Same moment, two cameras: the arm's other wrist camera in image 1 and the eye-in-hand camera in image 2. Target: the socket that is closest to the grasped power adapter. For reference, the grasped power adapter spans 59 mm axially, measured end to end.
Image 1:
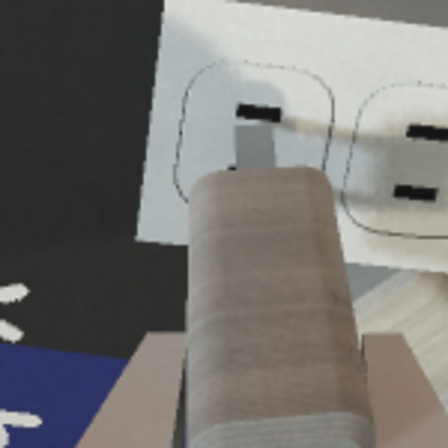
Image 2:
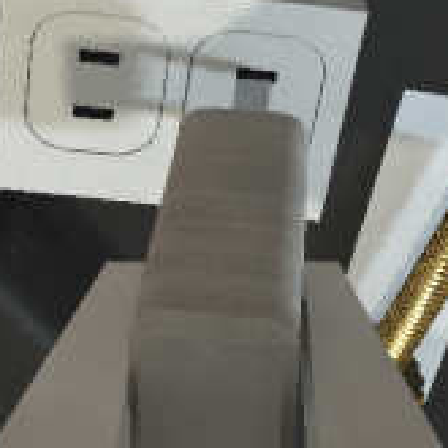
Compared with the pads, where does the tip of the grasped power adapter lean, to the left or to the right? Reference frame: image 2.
right
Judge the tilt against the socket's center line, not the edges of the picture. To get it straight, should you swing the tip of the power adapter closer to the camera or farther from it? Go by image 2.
closer
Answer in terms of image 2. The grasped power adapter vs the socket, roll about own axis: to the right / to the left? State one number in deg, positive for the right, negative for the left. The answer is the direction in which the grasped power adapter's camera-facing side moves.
-7.0
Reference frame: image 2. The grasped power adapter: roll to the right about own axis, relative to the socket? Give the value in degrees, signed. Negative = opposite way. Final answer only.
-7.0
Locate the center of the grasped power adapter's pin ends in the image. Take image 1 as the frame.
[252, 157]
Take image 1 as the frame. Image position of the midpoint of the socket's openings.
[254, 144]
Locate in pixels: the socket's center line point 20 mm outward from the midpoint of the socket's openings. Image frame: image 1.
[248, 228]
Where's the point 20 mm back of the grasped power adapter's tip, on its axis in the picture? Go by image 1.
[259, 250]
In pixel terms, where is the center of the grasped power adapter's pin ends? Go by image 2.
[252, 110]
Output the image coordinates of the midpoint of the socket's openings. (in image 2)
[251, 103]
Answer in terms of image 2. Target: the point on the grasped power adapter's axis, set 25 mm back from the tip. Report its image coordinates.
[238, 210]
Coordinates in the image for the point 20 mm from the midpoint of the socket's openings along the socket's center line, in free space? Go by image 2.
[252, 183]
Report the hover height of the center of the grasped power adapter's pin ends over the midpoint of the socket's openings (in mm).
3
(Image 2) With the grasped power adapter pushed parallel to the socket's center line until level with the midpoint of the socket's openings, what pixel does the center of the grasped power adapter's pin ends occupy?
[252, 100]
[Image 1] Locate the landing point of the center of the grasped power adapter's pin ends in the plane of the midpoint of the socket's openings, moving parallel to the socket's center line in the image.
[253, 146]
